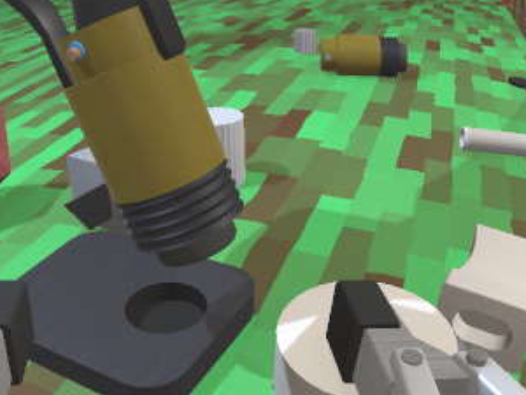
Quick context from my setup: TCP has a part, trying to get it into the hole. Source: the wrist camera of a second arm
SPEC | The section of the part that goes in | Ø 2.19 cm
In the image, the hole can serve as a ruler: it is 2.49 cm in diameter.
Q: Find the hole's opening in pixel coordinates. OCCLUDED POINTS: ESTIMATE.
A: (165, 306)
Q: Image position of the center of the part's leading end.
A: (198, 246)
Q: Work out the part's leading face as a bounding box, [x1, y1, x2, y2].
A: [162, 227, 235, 267]
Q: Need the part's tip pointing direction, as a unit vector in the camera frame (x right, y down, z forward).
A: [0.38, 0.84, 0.39]
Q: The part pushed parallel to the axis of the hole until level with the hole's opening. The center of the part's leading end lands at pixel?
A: (203, 320)
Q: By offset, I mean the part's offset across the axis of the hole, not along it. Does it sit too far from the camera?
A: No.
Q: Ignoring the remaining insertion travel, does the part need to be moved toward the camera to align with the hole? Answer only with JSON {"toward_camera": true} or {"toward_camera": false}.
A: {"toward_camera": false}
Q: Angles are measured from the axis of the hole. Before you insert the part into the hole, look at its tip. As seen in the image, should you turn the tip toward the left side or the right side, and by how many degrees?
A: The left side, 18 degrees
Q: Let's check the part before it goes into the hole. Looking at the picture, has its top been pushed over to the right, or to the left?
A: Left
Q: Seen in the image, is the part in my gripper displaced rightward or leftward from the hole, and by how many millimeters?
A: Rightward, 10.5 mm
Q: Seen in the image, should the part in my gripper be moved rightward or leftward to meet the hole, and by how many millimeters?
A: Leftward, 10.5 mm
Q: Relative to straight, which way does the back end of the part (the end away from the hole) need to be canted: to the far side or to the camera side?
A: Camera side
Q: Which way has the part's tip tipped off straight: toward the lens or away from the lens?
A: Toward the lens, by 12°.
